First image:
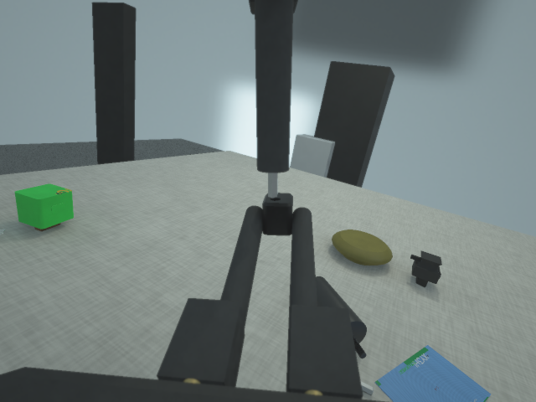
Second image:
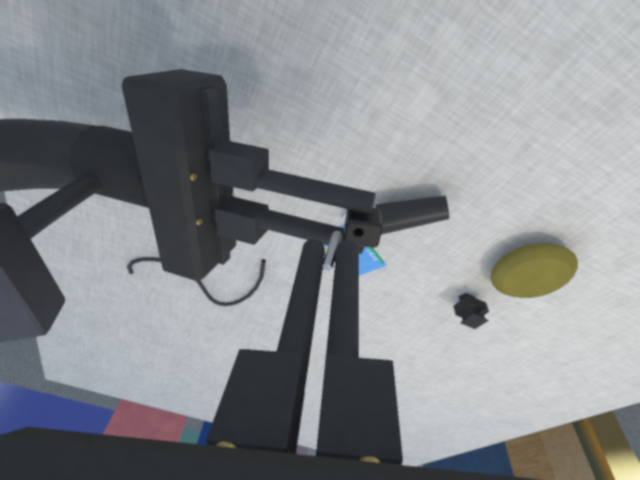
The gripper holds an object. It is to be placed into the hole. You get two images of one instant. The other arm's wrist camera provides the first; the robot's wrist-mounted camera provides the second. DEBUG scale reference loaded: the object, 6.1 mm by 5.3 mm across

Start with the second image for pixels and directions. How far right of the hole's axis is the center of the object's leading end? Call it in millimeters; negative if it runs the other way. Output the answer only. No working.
-12.8

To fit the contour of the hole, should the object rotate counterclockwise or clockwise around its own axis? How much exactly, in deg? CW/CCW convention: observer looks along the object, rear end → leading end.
0°

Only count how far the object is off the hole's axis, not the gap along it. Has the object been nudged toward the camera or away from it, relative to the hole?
Toward it

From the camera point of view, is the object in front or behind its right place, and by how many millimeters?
In front, 1.7 mm

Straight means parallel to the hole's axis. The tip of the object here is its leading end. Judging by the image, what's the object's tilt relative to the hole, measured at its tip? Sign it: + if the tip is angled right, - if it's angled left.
7°

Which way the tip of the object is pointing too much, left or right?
It points too much to the right.
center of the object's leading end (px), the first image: (272, 196)
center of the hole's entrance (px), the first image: (275, 198)
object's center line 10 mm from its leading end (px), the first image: (272, 180)
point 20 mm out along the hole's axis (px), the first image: (275, 167)
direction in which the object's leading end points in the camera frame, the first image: [0.00, 0.90, 0.44]
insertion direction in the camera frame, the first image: [0.00, 0.94, 0.34]
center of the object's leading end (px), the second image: (337, 234)
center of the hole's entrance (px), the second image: (358, 232)
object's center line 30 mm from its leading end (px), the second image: (328, 264)
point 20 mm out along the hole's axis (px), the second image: (358, 251)
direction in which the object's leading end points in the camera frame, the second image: [0.21, -0.54, 0.81]
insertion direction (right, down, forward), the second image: [0.10, -0.55, 0.83]
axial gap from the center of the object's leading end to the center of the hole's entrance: 6.1 mm
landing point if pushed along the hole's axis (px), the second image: (338, 229)
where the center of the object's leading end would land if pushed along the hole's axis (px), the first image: (272, 206)

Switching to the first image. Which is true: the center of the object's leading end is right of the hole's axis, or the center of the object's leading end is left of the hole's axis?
left

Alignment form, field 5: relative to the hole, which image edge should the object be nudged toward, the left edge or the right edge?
Right edge

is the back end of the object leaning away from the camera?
no

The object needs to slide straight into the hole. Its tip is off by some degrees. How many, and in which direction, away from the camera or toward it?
7 degrees, away from the camera.
